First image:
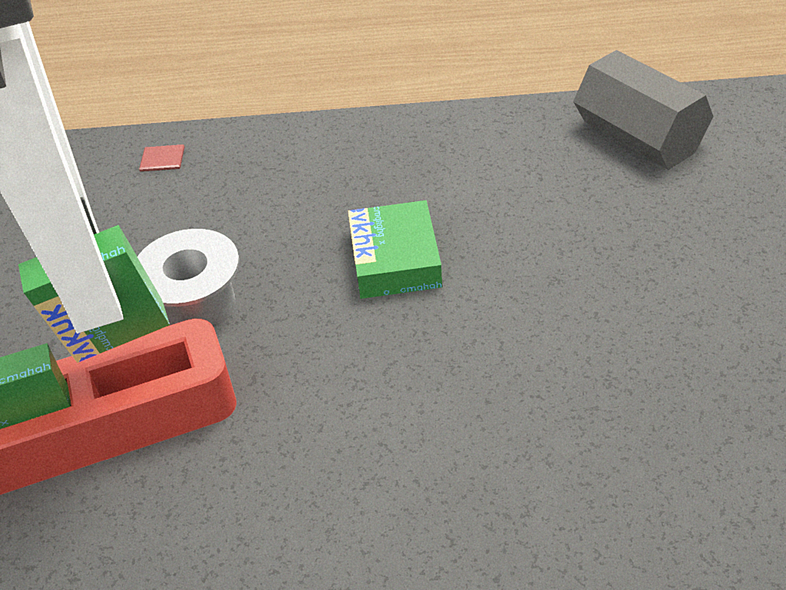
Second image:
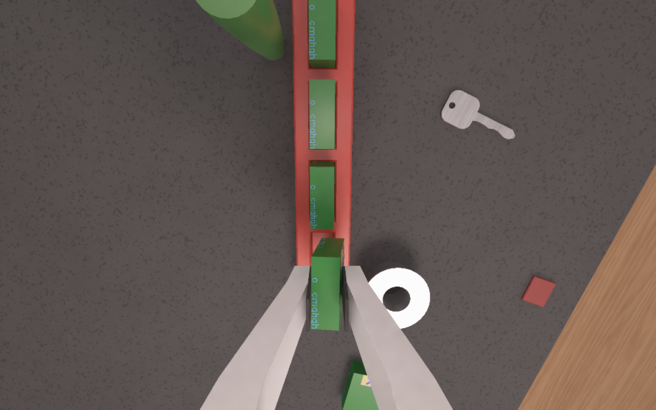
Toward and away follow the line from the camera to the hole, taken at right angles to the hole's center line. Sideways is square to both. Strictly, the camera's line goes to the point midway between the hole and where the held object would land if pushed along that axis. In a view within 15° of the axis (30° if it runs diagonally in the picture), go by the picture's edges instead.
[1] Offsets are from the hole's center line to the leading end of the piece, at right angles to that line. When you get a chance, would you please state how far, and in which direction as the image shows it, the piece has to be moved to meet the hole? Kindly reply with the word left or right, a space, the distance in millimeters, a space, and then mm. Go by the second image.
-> left 6.1 mm
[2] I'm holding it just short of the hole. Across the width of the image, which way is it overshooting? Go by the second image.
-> To the right.
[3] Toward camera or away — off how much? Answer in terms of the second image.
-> 2.0 mm toward the camera.
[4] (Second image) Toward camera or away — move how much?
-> 2.0 mm away from the camera.
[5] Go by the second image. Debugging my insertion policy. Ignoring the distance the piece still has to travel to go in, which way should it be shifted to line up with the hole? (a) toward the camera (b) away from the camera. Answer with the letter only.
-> b
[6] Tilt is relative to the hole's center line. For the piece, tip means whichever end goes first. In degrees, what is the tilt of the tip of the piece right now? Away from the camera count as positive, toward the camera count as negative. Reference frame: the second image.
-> +7°
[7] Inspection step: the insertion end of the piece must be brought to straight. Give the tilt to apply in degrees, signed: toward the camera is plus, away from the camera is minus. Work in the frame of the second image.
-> 7°
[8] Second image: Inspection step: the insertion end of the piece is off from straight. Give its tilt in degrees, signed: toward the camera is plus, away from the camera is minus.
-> -7°
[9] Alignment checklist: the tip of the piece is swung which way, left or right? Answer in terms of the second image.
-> right
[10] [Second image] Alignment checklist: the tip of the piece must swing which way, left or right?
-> left
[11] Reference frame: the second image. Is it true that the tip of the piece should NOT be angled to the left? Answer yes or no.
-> no
